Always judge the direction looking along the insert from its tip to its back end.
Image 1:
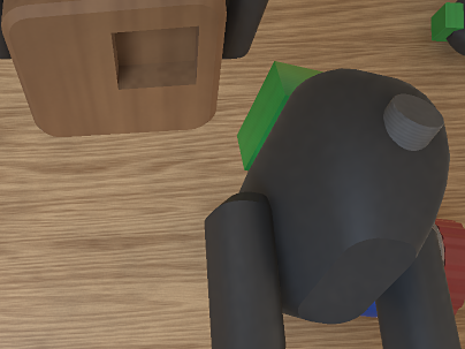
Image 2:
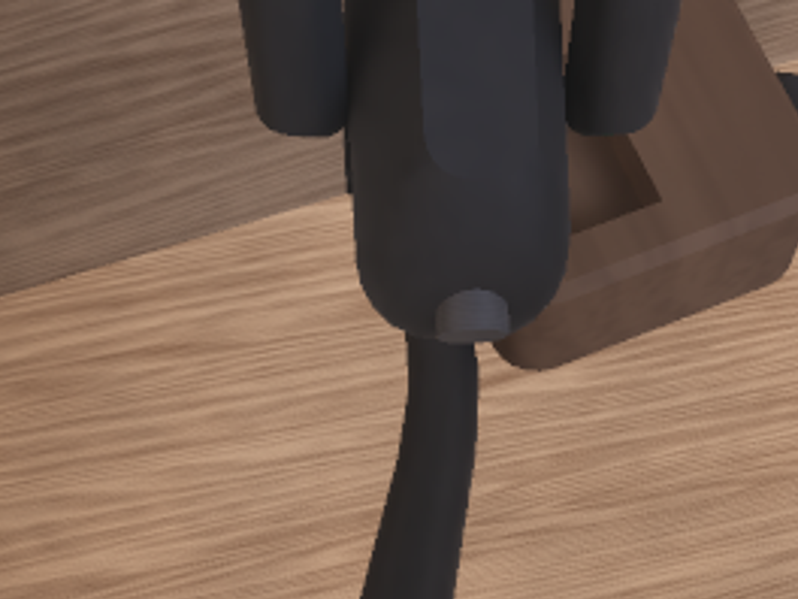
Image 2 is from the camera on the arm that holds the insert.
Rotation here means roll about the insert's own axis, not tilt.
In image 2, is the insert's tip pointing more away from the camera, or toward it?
Away
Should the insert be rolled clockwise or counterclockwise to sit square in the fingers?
Counterclockwise
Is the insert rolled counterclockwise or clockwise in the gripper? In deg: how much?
2° clockwise
